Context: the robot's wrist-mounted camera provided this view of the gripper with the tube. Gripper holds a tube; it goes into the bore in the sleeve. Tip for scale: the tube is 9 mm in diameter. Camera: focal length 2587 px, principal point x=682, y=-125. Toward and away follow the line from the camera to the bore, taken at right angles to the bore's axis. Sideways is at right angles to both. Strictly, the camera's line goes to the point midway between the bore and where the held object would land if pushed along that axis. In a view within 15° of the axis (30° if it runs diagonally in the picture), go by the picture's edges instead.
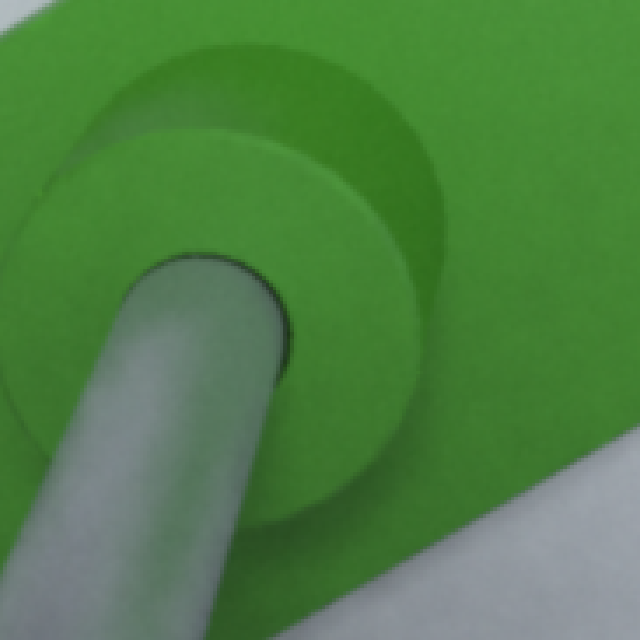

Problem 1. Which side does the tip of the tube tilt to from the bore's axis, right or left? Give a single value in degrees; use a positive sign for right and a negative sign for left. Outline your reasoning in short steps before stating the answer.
Tip at x=200, y=336
30 mm back along its center line: x=101, y=609
If it were straight, that would be at x=73, y=610
The difference has a component of 25.6 px right
At about 23.51 px/mm, that's 25.6 / 23.51 = 1.1 mm
Its back end leans asin(1.1 / 30) = 2° that way, so its tip points left
So: -2
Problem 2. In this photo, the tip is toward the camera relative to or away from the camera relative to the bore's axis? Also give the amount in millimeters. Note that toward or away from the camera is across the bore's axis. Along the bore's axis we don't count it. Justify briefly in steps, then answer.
Tip at x=200, y=336, bore at x=204, y=336
Gap along the axis ≈ 0.3 mm
Pushed straight in, it lands at x=201, y=333
Its miss has a component of 1.4 px toward the camera
Scale that way ≈ 17.23 px/mm
Offset = 1.4 / 17.23 = 0.1 mm
So: 0.1 mm toward
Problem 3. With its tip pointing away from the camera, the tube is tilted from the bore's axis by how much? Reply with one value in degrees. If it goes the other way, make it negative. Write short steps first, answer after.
Tip at x=200, y=336
30 mm back along its center line: x=101, y=609
If it were straight, that would be at x=73, y=610
The difference has a component of 11.8 px toward the camera
At about 21.32 px/mm, that's 11.8 / 21.32 = 0.6 mm
Its back end leans asin(0.6 / 30) = 1° that way, so its tip points away from the camera
So: 1
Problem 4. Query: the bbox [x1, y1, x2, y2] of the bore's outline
[115, 253, 292, 418]
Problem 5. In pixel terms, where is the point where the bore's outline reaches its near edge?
x=239, y=260
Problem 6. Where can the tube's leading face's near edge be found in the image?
x=233, y=264
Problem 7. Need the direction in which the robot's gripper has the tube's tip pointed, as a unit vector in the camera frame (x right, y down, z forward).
[-0.04, -0.22, 0.98]
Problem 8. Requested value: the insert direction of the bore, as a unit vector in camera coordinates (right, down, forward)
[0.00, -0.22, 0.98]
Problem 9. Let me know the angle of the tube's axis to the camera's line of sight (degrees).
24
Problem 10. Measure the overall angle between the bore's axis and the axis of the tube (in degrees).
2
